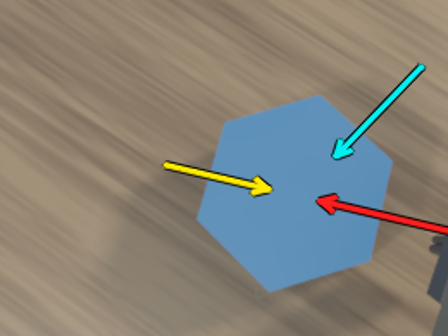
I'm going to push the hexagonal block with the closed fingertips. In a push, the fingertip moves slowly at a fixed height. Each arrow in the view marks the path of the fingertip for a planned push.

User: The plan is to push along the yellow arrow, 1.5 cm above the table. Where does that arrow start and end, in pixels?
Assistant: From (166, 165) to (268, 189)

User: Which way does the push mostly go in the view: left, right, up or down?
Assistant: right

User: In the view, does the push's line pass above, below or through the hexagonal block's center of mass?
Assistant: Through it

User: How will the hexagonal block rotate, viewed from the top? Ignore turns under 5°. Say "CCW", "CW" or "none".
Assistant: none
